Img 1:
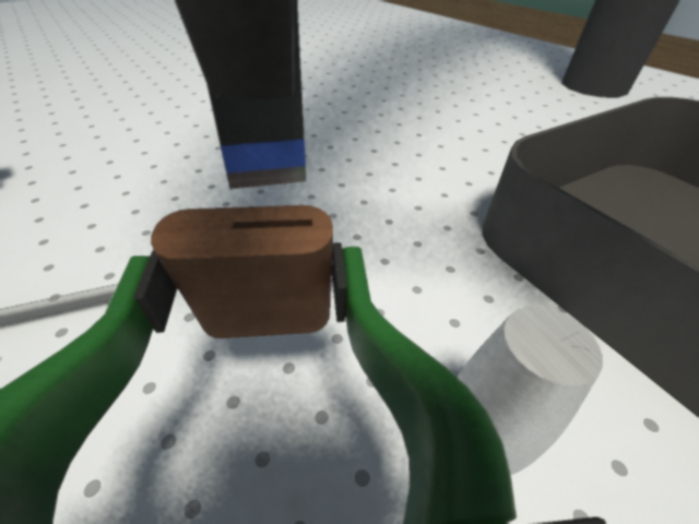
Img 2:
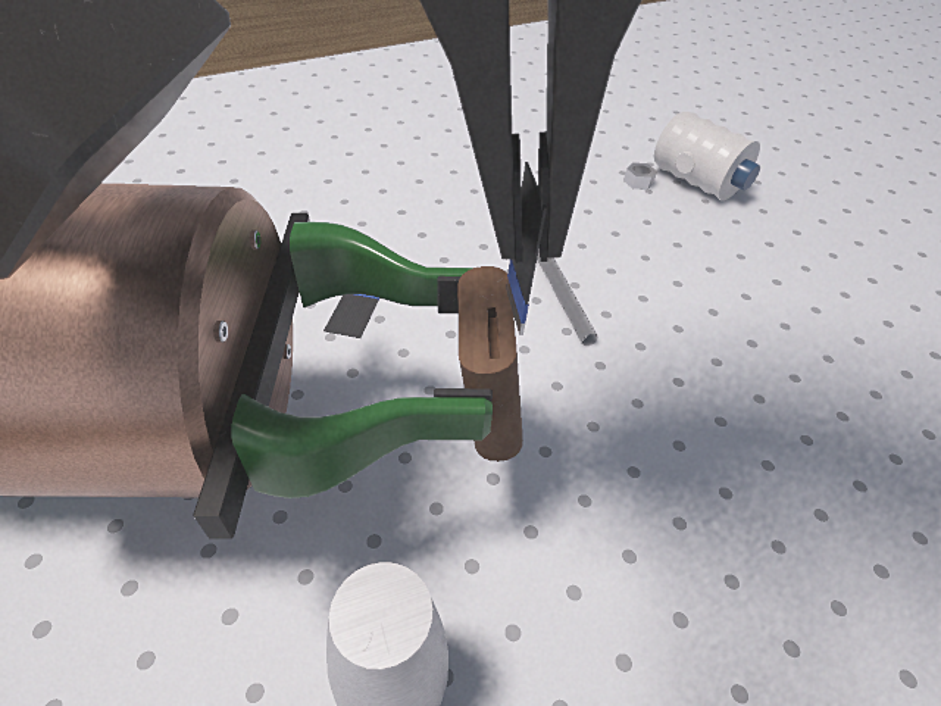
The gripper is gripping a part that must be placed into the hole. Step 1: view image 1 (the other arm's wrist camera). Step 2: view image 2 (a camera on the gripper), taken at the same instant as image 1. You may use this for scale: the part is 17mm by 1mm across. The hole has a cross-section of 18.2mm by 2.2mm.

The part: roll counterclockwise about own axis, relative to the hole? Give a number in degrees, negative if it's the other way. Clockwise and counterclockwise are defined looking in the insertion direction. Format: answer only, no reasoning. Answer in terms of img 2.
8
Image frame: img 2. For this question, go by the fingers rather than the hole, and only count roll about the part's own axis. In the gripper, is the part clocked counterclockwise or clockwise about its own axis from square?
counterclockwise
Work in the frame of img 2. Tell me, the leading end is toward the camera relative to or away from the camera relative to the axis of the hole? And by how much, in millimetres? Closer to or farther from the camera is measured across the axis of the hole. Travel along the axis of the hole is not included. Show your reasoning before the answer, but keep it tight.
Img 2: leading end at (514, 310), hole at (492, 331)
Img 1: leading end at (268, 184), hole at (272, 223)
Let g be the gap along the axis, d the offset away from img 2's camera, and s the offset to the right in img 2
s ≈ 5.8 mm
In img 2 it looks 4.6 mm out along the axis: 0.69 g + 0.72 d - 0.02 s = 4.6
In img 1 it looks 0.6 mm across the axis (right is positive): -0.99 d + 0.14 s = 0.6
Solving: g = 6.6 mm, d = 0.2 mm
=> 0.2 mm away
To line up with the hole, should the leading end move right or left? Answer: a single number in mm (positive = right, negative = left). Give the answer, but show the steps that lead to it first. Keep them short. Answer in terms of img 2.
Leading end at (514, 310), hole at (492, 331)
Gap along the axis ≈ 6.5 mm
Pushed straight in, it lands at (515, 328)
Its miss has a component of 22.7 px right
Scale that way ≈ 3.9 px/mm
Offset = 22.7 / 3.9 = 5.8 mm
=> -5.8
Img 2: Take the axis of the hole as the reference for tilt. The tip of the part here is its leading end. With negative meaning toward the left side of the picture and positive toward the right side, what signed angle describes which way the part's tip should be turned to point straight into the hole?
+10°
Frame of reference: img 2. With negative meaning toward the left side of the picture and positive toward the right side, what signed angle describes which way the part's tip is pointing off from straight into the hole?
-10°
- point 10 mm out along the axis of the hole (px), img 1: (267, 190)
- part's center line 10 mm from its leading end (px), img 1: (263, 142)
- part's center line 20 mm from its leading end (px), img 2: (525, 245)
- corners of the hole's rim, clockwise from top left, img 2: (487, 307), (495, 306), (498, 357), (489, 358)
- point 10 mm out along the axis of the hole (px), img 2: (489, 303)
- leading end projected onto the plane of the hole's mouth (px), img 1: (271, 205)
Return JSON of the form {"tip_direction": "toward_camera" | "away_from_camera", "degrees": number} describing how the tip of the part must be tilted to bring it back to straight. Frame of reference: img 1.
{"tip_direction": "away_from_camera", "degrees": 10}
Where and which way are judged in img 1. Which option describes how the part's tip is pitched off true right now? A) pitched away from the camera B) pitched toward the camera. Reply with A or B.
B
